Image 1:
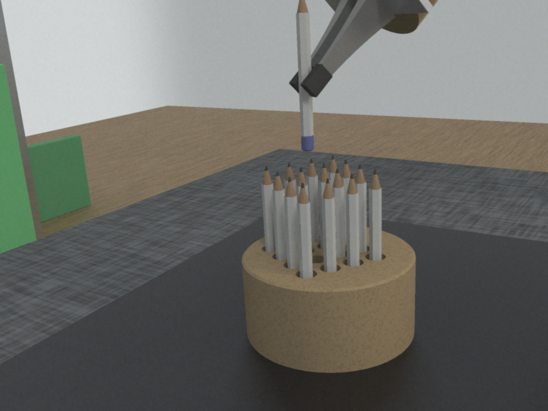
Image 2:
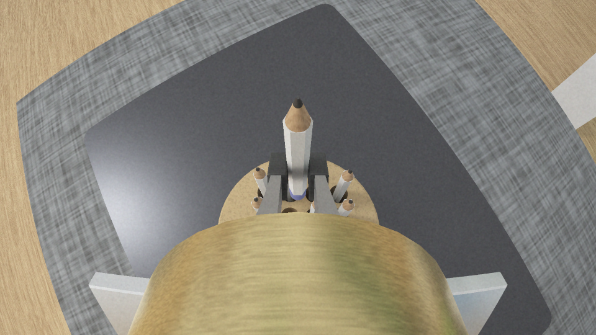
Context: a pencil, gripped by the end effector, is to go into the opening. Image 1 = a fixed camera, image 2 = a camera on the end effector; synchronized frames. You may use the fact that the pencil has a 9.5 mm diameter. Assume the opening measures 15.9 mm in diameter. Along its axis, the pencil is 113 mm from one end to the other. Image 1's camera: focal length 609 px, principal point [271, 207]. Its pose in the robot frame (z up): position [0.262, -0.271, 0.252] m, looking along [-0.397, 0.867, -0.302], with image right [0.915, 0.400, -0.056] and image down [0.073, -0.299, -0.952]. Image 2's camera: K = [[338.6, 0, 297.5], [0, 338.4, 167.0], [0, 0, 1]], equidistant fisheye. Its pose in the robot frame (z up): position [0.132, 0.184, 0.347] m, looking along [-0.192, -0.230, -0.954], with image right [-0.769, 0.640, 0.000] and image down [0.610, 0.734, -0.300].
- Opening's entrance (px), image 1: [316, 259]
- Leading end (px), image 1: [307, 150]
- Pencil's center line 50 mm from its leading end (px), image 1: [305, 82]
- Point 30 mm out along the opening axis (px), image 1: [315, 223]
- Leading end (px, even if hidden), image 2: [297, 192]
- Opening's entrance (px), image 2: [289, 216]
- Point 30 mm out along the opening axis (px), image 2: [288, 210]
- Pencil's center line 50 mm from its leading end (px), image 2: [297, 167]
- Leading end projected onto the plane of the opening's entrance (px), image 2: [297, 216]
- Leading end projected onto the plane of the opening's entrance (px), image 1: [311, 256]
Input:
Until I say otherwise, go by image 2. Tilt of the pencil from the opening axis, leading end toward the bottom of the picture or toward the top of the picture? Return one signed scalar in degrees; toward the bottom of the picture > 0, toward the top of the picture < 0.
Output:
0
